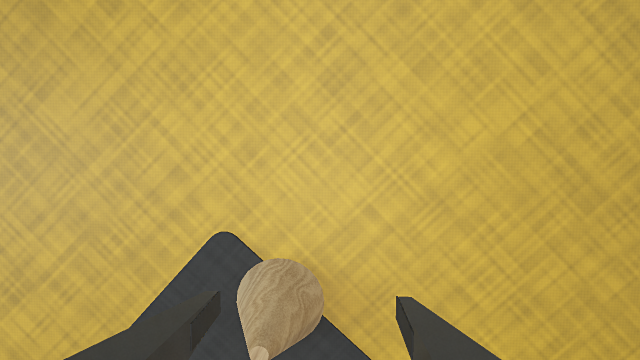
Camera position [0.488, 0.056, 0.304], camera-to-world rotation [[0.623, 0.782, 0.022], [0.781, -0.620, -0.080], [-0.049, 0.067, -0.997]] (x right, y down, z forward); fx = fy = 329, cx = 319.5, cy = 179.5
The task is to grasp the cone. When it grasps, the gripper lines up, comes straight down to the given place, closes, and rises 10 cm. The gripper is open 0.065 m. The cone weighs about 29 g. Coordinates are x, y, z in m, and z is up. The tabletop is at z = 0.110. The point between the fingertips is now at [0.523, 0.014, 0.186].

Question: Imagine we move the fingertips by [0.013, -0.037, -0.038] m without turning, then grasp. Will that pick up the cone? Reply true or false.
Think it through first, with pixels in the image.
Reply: Open fingertips: [207, 330] and [337, 335]
Their height above the table: 0.037 m
Way in: clear.
The fingers overlap it by 0.018 m from their tips.
Width at the pads: 0.022 m
Once gripped, the pads press on it about 20° from head-on.
Weight: about 29 g
Center of mass: [275, 314], 0.001 m horizontally from the middle of where it's gripped
The pads can hold that.
Answer: true
